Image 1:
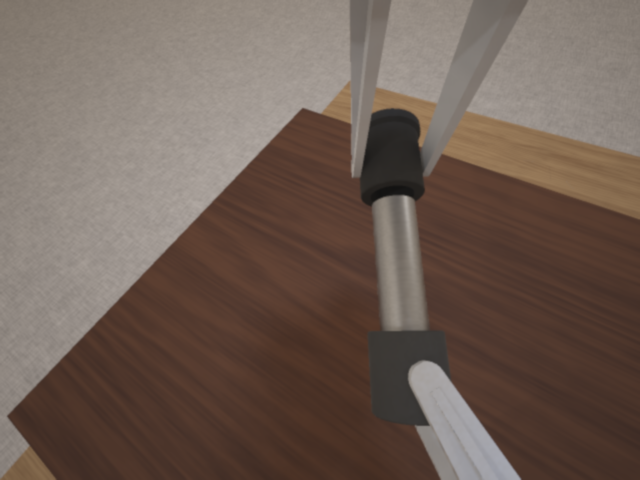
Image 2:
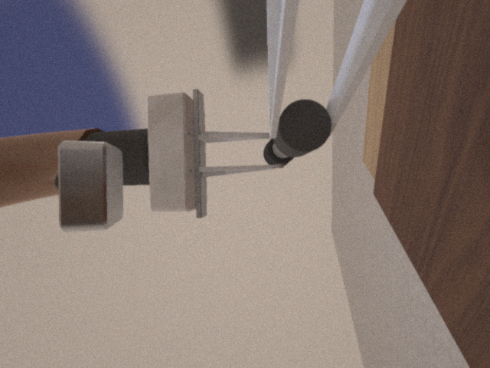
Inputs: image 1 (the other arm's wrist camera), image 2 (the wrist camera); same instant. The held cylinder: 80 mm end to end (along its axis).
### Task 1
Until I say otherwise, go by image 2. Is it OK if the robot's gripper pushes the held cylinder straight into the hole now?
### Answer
Yes. It's lined up and straight, so push it straight in.
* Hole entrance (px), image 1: (392, 196)
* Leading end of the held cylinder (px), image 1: (392, 204)
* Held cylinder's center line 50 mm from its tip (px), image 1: (404, 325)
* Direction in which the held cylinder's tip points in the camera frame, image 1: [-0.01, -0.95, 0.31]
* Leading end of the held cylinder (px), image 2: (282, 147)
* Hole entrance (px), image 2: (282, 148)
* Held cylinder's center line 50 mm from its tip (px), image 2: (293, 136)
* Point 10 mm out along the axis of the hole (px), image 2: (283, 146)
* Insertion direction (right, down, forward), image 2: [0.02, -0.01, 1.00]
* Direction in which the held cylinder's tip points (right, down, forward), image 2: [0.02, -0.01, 1.00]
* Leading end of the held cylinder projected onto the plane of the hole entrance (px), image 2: (282, 148)
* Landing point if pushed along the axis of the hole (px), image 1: (392, 196)
